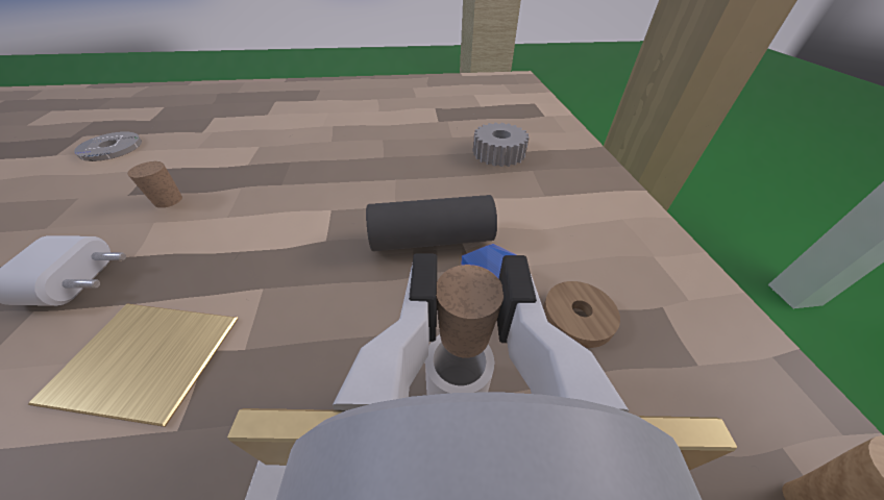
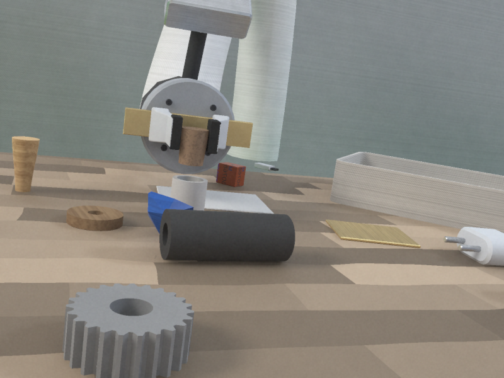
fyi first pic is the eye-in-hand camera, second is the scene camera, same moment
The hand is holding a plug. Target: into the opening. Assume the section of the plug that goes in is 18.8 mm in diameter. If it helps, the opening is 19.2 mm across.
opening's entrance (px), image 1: (459, 359)
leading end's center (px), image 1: (464, 334)
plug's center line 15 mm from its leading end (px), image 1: (467, 309)
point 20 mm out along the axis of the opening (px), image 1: (462, 329)
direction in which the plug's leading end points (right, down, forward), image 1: [-0.01, 0.71, 0.71]
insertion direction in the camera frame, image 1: [-0.01, 0.71, 0.71]
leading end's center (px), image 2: (190, 163)
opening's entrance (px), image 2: (190, 178)
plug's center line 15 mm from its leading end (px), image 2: (193, 142)
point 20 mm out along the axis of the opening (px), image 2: (193, 151)
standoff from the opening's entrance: 11.3 mm
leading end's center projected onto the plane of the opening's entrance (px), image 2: (188, 179)
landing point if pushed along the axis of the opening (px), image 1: (462, 350)

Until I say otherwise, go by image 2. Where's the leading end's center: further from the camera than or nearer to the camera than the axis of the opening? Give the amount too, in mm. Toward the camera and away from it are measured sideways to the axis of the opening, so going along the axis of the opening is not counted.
3.6 mm nearer

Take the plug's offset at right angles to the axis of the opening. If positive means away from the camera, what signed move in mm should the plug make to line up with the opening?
+3.6 mm
